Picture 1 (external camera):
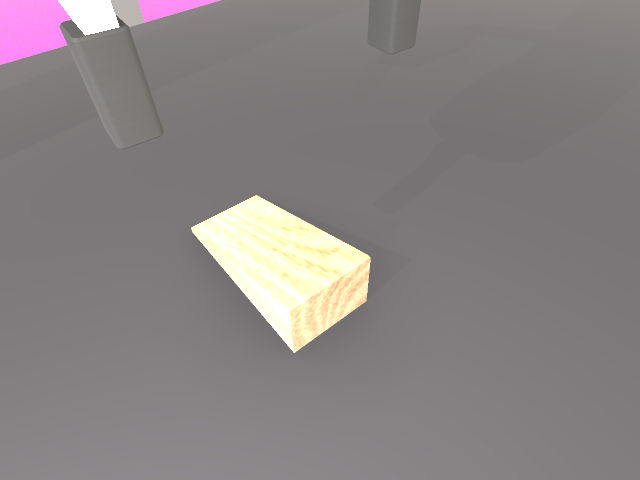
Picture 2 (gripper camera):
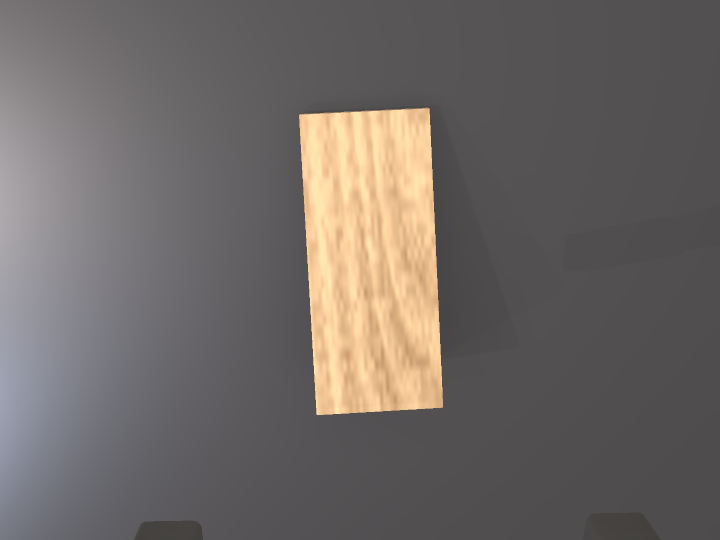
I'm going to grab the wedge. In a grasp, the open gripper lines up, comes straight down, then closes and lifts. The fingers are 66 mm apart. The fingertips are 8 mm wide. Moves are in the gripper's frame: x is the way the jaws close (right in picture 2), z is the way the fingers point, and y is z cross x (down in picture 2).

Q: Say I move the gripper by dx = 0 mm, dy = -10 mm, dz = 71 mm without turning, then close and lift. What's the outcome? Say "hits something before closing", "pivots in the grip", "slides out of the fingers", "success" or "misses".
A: misses
